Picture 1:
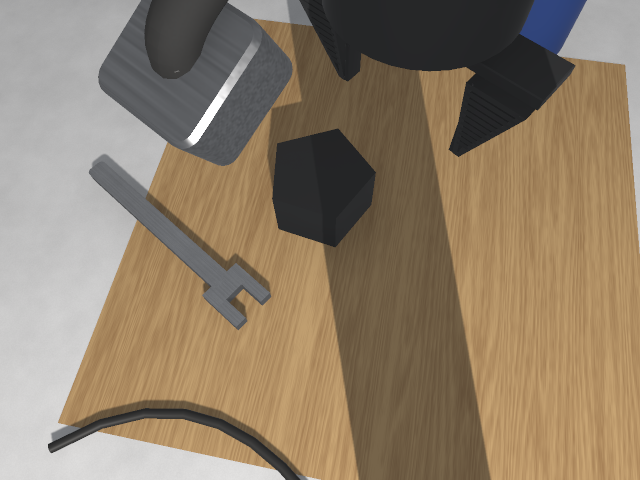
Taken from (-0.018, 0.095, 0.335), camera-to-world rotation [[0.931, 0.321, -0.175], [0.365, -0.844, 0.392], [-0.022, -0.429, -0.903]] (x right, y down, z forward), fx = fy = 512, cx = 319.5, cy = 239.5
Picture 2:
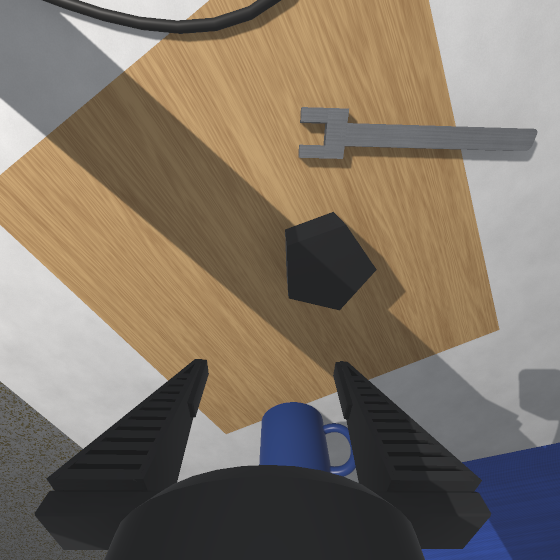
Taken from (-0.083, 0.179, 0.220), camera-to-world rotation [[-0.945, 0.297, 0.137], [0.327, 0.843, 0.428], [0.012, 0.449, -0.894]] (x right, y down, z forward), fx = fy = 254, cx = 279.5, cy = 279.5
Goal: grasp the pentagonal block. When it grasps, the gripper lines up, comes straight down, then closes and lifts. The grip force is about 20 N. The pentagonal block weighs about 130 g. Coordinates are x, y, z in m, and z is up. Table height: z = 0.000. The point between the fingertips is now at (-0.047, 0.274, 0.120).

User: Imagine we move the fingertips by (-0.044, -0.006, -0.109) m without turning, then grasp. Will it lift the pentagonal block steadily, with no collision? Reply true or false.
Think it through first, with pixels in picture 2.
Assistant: Open fingertips: (280, 256) and (356, 258)
Their height above the table: 0.011 m
Way in: a finger hits the pentagonal block at (372, 268).
Answer: false

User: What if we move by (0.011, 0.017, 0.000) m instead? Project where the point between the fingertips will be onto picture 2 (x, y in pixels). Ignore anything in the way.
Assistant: (264, 393)

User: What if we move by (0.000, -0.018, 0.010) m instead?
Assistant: (258, 356)

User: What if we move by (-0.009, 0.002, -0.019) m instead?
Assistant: (287, 342)

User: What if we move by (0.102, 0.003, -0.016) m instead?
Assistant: (125, 391)

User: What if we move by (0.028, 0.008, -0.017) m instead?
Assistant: (234, 366)

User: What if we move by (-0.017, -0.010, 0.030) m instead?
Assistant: (301, 396)

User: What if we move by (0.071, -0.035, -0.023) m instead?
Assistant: (138, 327)

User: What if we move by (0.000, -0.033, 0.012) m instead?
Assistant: (245, 336)
